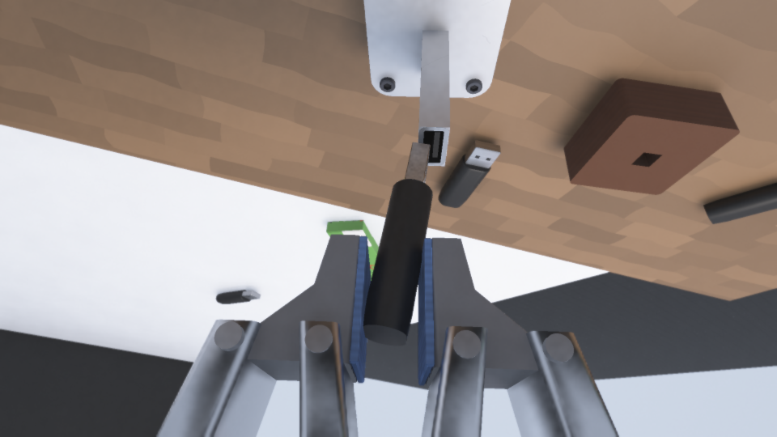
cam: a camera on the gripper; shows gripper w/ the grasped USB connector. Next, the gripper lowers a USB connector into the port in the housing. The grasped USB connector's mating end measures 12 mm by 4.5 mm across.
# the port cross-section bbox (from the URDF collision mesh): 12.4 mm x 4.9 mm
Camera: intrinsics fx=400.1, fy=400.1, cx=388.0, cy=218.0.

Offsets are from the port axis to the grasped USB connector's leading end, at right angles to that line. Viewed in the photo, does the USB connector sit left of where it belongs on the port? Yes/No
Yes

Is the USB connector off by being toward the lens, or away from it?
Away from the lens, 1.5 mm.

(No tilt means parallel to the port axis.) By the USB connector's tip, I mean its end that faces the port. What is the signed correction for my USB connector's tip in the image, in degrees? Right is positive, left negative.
-7.2°

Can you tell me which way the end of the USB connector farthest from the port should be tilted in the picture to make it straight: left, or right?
Right

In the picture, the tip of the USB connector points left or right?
right
